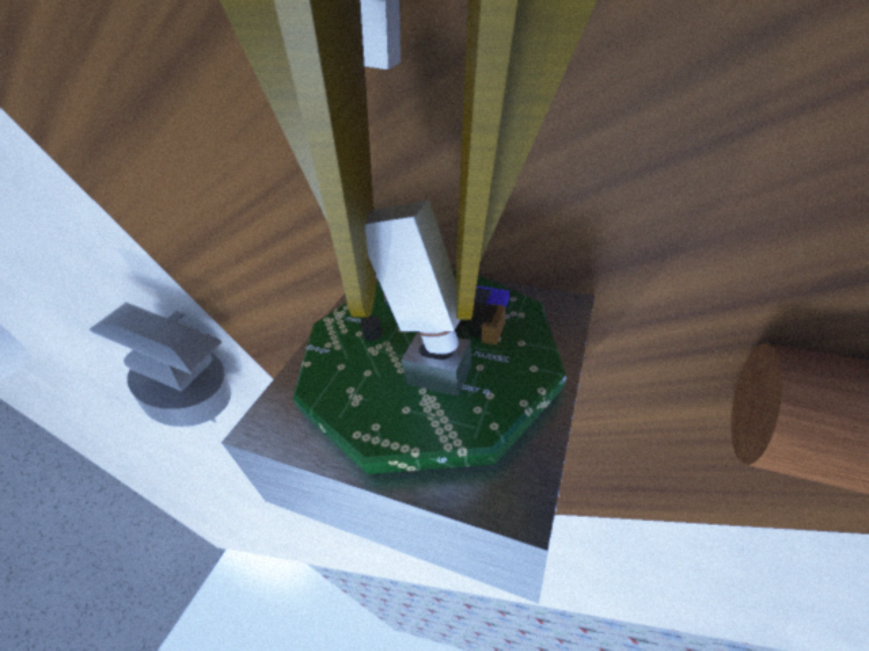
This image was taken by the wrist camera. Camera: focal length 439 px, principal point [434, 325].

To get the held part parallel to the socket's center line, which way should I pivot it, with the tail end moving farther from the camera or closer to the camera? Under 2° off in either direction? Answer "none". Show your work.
If it were straight, the held part would be seen about 46° from end-on
It's seen about 55° from end-on
Its tail end leans 55 - 46 = 9° farther from the camera, so its tip points closer to the camera
Answer: Closer
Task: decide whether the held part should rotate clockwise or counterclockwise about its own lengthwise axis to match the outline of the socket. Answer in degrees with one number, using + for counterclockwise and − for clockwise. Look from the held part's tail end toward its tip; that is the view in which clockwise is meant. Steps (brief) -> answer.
Across its tip, its midline runs from [428, 345] to [458, 346]
Matched to the socket, that would run from [427, 346] to [458, 346]
So it's rolled about 2° clockwise
Answer: 2
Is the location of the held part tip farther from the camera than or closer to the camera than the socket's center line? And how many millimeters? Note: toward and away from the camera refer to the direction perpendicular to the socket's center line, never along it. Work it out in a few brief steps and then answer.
Tip at [442, 346], socket at [436, 349]
Gap along the axis ≈ 1.2 mm
Pushed straight in, it lands at [443, 350]
Its miss has a component of 1.9 px closer to the camera
Scale that way ≈ 3.71 px/mm
Offset = 1.9 / 3.71 = 0.5 mm
Answer: 0.5 mm closer
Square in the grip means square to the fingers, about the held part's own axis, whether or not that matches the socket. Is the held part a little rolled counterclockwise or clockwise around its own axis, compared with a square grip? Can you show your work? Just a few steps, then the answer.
Across its tip, its midline runs from [428, 345] to [458, 346]
Square in the fingers, that would run from [426, 350] to [459, 342]
So it's rolled about 23° clockwise
Answer: Clockwise
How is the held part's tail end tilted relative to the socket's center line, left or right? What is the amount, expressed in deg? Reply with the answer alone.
11° left
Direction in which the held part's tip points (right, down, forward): [0.30, 0.80, 0.53]
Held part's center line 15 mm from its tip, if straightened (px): [434, 281]
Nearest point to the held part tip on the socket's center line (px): [435, 345]
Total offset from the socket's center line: 1.4 mm
